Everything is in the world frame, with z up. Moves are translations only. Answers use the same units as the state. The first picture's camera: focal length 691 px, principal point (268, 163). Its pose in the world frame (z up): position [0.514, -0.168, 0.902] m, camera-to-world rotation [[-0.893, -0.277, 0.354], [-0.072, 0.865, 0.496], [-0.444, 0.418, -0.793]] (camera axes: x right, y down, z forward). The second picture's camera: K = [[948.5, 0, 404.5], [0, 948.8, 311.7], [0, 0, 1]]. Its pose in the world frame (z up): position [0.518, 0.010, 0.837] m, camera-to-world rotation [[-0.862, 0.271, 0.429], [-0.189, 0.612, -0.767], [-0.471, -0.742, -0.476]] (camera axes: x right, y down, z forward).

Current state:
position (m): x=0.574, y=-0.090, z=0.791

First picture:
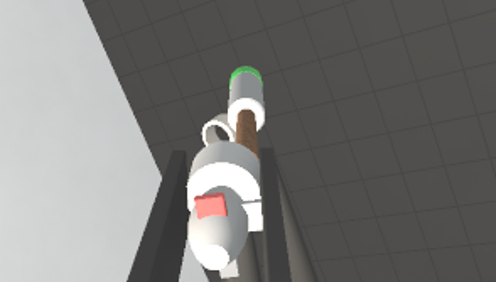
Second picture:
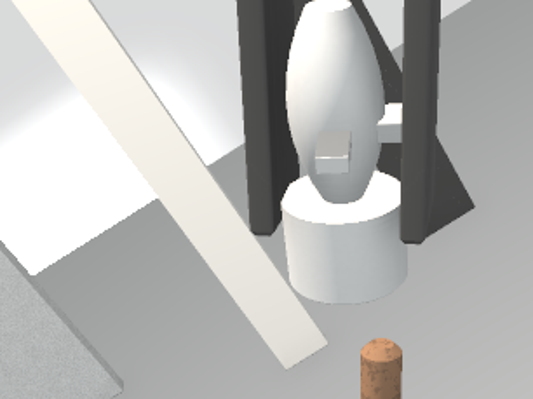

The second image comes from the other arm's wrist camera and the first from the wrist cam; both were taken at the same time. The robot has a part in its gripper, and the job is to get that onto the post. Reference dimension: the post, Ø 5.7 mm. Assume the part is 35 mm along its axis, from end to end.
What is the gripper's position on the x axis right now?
0.574 m
